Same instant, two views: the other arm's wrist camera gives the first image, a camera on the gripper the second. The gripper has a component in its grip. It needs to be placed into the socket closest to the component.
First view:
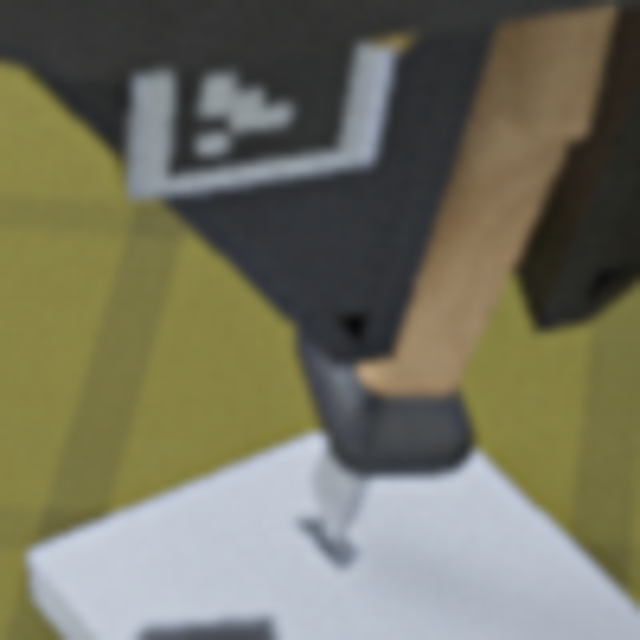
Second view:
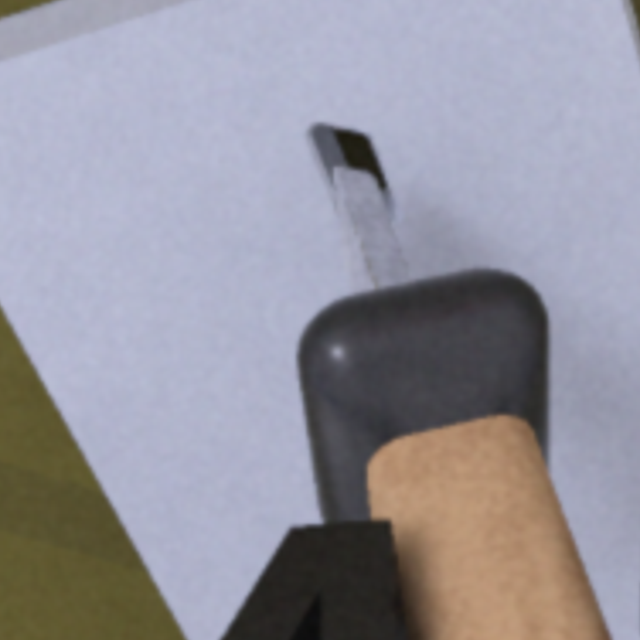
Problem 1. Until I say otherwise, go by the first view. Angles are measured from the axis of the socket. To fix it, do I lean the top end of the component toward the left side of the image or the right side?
Left side
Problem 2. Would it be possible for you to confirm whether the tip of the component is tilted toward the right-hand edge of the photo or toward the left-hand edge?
It is tilted toward the left-hand edge.
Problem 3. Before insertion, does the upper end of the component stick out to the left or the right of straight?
right
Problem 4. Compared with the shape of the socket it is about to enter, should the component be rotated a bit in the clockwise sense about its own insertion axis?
No
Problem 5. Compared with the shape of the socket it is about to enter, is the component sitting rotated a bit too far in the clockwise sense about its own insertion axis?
Yes
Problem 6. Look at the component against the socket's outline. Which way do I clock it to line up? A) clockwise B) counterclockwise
B
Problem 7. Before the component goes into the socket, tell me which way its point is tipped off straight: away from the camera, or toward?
Away
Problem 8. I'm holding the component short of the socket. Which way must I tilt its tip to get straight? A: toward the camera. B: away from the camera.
A
